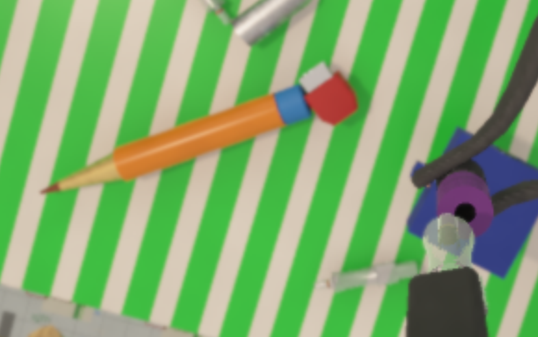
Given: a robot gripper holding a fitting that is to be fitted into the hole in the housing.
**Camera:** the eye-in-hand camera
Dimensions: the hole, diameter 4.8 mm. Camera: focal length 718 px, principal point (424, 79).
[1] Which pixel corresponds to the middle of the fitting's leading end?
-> (447, 221)
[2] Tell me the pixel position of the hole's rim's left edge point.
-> (454, 214)
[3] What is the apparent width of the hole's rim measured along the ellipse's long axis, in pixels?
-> 22 px
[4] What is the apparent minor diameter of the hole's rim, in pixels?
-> 21 px
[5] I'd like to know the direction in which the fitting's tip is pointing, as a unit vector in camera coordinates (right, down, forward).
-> [0.01, -0.18, 0.98]
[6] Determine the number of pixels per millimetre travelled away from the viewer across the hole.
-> 4.3
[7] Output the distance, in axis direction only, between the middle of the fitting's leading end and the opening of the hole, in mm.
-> 1.5 mm
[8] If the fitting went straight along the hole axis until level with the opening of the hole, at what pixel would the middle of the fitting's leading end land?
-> (447, 219)
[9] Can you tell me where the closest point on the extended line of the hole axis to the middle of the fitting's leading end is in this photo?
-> (465, 215)
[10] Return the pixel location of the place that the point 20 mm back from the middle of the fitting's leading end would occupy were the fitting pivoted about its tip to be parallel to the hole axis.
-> (450, 261)
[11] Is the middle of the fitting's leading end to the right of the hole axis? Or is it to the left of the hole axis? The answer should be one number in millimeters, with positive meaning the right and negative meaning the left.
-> -4.1
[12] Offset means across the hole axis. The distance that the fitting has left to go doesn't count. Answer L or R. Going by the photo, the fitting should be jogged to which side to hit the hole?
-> R
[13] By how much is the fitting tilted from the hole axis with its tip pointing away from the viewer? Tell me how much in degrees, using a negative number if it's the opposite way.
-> 0
